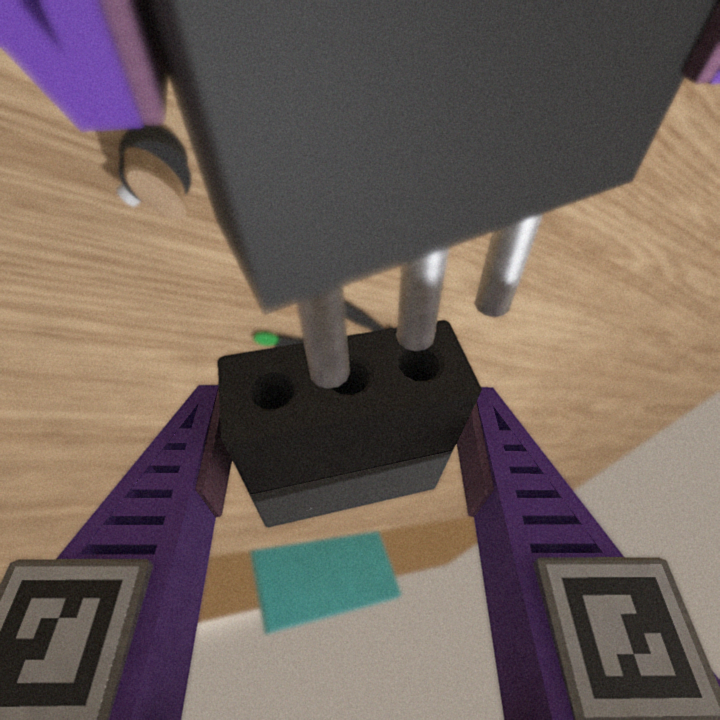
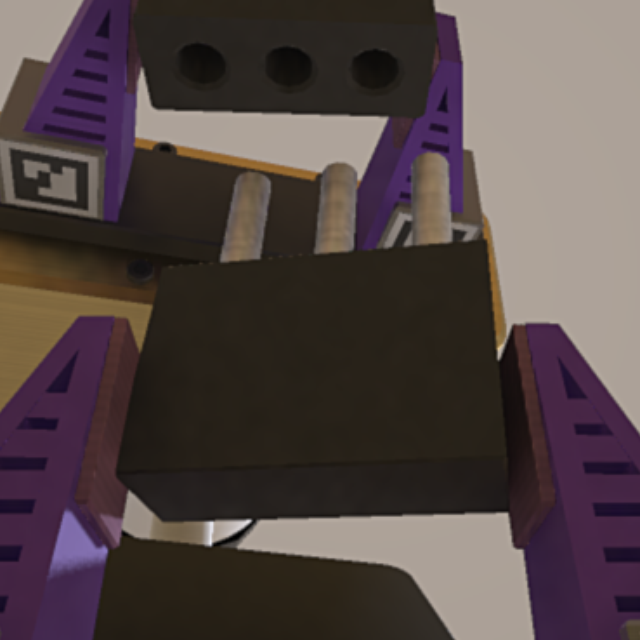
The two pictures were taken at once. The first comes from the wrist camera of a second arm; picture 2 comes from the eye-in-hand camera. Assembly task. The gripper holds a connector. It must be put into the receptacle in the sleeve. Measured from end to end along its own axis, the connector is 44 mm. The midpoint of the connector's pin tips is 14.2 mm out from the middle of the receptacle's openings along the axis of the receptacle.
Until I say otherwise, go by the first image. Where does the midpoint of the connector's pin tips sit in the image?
(415, 336)
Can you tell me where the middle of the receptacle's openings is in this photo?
(347, 374)
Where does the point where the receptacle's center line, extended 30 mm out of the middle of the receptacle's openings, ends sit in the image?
(350, 206)
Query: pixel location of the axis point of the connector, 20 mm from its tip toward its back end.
(431, 191)
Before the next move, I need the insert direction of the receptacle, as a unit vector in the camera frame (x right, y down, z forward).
[-0.03, 0.60, 0.80]
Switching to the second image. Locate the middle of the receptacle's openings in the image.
(288, 70)
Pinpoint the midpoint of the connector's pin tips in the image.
(339, 175)
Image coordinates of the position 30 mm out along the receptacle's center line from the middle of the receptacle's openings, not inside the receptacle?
(276, 238)
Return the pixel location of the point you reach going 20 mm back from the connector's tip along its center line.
(330, 295)
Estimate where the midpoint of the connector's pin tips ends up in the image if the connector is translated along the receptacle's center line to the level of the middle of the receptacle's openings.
(340, 104)
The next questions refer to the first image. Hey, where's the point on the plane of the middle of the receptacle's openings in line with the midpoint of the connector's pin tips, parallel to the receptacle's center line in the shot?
(403, 395)
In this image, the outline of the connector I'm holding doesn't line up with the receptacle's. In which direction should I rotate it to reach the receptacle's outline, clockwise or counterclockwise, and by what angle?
Clockwise, 13°.
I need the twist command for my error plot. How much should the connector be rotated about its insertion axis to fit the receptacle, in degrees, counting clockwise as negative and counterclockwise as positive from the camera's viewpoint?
-13°
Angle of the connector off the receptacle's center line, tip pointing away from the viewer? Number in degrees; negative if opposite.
0
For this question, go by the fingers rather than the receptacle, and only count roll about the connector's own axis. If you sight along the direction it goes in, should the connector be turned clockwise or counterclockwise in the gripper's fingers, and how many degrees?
Clockwise, 13 degrees
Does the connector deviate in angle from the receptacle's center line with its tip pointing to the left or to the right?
right
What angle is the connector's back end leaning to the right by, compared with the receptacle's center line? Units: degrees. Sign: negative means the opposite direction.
-3
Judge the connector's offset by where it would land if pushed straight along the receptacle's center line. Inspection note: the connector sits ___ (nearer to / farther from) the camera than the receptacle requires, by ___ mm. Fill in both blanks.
Nearer to, 2.9 mm
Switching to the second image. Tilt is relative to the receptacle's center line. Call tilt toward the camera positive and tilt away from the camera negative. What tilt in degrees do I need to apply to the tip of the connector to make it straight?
+2°
